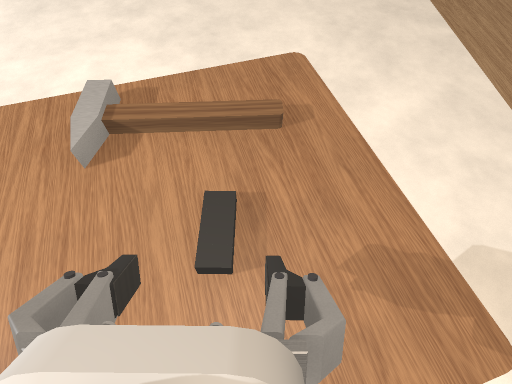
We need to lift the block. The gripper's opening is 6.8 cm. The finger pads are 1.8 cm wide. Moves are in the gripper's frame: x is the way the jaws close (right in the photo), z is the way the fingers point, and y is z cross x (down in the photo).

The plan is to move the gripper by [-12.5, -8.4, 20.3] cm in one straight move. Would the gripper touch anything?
Yes

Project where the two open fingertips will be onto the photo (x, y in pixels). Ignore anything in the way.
[91, 106] and [151, 106]
